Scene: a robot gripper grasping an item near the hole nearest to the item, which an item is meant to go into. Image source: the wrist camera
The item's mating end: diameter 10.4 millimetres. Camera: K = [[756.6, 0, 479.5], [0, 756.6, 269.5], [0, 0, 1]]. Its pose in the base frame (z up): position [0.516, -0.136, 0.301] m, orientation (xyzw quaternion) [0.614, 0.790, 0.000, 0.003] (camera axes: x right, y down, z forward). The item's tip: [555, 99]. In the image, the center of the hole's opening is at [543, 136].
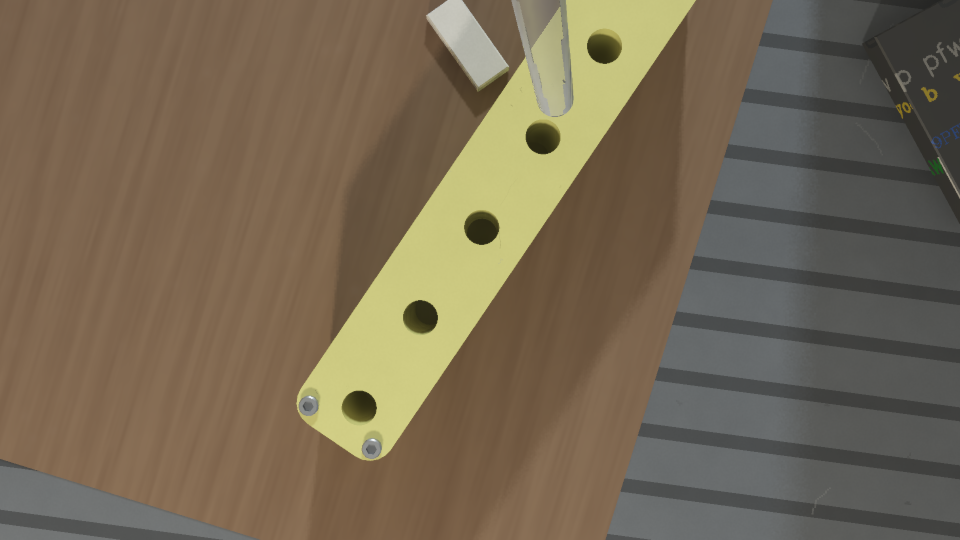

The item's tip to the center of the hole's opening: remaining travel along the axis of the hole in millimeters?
Unclear when looking along the axis: roughly 22 to 49 mm. A look from the side would help.

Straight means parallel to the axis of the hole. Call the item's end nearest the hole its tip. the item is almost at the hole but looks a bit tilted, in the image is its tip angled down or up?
its tip is angled down.

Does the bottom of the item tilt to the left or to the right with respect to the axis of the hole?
right

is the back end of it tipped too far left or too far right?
left
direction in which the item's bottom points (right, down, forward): [0.15, 0.07, 0.99]
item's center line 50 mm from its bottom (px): [544, 34]

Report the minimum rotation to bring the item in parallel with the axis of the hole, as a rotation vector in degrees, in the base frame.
[-9, 2, 0]

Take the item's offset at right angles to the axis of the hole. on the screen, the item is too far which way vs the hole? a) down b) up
b
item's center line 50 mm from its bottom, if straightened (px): [577, 49]
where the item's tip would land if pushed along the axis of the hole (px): [544, 125]

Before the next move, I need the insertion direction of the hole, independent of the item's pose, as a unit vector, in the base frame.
[0.00, 0.00, -1.00]

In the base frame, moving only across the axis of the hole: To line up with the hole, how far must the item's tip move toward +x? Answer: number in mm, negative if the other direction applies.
3.9
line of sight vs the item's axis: 16.6°
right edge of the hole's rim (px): [560, 136]
